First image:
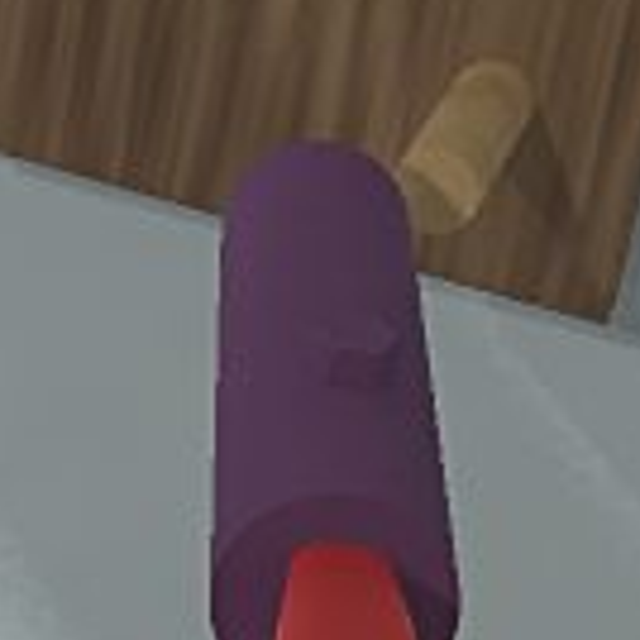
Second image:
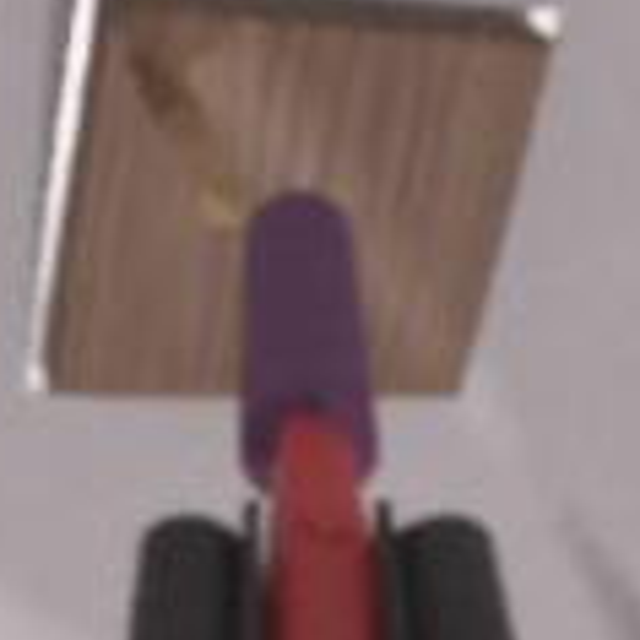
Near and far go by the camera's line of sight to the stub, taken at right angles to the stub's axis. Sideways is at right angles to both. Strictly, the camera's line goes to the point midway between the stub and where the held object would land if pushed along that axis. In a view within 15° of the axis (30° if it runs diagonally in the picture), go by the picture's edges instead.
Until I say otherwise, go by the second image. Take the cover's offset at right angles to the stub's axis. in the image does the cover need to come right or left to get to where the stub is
left

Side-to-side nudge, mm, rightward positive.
-4.8 mm

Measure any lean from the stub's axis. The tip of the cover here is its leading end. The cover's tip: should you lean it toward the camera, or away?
toward

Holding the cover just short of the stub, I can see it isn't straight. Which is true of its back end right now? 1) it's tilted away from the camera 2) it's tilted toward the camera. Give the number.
2

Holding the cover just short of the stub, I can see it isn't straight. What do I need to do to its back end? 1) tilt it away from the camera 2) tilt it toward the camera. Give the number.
1

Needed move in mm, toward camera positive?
2.6 mm

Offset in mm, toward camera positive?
-2.6 mm

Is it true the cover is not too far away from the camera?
No

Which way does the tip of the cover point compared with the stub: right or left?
Right

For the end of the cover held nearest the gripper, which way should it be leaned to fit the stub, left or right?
right
